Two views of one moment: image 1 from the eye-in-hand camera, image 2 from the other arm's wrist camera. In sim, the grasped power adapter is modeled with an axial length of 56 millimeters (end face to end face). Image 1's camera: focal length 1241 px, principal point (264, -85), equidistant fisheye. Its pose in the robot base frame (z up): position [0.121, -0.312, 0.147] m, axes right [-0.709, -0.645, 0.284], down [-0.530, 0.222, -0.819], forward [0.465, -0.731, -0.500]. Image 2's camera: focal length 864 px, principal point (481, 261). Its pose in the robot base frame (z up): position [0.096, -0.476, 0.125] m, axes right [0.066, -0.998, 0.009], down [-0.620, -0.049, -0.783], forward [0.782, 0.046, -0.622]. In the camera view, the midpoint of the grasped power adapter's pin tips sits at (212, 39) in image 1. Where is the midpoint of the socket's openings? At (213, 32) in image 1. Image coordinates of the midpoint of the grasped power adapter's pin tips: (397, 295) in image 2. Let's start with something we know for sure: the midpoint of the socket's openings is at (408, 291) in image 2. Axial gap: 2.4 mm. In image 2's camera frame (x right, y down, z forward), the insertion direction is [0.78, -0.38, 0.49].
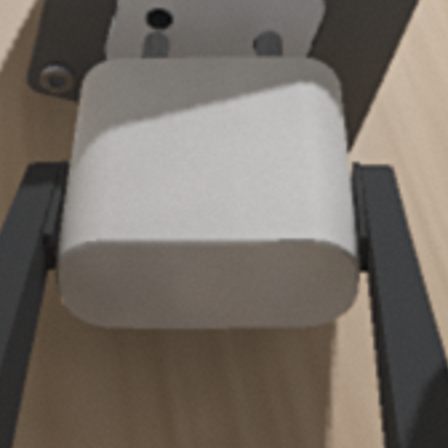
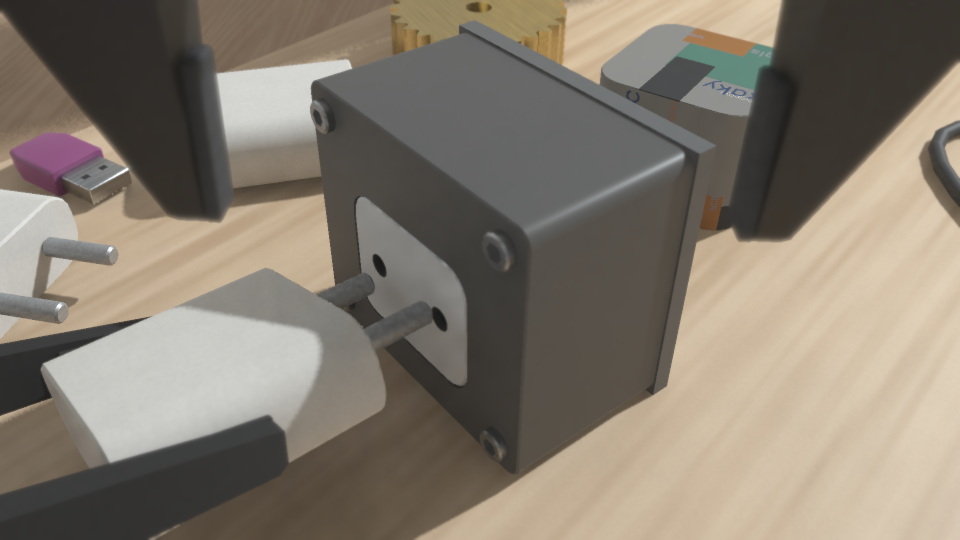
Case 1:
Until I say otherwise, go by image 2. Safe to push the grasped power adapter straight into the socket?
Not yet. Roll the grasped power adapter 16 degrees clockwise, as seen from its tail end. Then push it straight in.
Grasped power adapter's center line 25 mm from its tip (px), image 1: (210, 137)
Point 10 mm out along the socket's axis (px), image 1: (211, 68)
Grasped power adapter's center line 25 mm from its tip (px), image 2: (273, 357)
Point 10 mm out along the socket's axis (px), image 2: (361, 314)
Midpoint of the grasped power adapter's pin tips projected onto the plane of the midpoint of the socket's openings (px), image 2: (408, 290)
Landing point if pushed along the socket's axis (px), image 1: (213, 31)
